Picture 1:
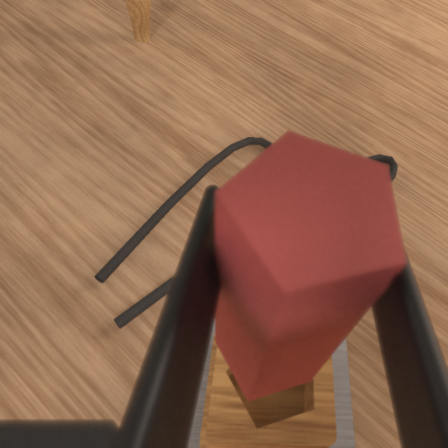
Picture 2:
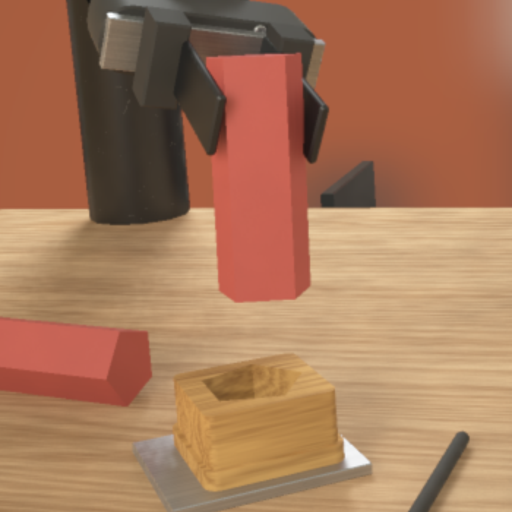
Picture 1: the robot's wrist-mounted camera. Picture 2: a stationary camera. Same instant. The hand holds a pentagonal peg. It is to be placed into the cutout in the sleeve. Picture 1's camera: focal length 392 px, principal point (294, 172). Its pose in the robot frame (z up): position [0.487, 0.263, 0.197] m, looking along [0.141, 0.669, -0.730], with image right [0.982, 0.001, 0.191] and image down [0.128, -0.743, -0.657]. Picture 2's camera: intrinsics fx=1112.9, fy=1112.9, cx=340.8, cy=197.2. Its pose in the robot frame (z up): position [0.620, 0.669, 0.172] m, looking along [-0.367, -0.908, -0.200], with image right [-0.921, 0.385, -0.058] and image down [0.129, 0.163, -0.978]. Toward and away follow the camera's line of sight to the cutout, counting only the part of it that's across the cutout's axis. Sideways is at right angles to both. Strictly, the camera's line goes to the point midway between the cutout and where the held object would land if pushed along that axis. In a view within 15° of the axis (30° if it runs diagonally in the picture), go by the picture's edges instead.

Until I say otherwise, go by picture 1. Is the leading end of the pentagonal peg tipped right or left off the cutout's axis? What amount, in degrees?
Right, 1°
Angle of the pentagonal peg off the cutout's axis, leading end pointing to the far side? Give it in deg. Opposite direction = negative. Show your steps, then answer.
If it were straight, the pentagonal peg would be seen about 19° from end-on
It's seen about 17° from end-on
Its upper end leans 19 - 17 = 2° to the near side, so its leading end points to the far side
Answer: 2
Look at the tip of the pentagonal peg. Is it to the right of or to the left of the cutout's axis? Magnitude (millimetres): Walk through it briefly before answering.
Leading end at (268, 345), cutout at (274, 374)
Gap along the axis ≈ 32.5 mm
Pushed straight in, it lands at (256, 372)
Its miss has a component of 17.3 px left
Scale that way ≈ 2.59 px/mm
Offset = 17.3 / 2.59 = 6.7 mm
Answer: Left, 6.7 mm
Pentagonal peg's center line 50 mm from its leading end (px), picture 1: (290, 281)
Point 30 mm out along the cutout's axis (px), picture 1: (288, 349)
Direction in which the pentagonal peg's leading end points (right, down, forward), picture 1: [-0.15, 0.63, 0.76]
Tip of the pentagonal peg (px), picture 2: (265, 291)
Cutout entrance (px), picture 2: (252, 382)
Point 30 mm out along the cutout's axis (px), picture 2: (245, 301)
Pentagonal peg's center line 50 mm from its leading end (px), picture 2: (258, 150)
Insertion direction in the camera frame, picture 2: [0.06, 0.98, 0.20]
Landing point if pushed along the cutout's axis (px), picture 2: (271, 378)
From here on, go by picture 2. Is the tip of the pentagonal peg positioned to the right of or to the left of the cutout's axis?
Right
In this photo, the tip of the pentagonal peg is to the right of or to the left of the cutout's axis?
Right
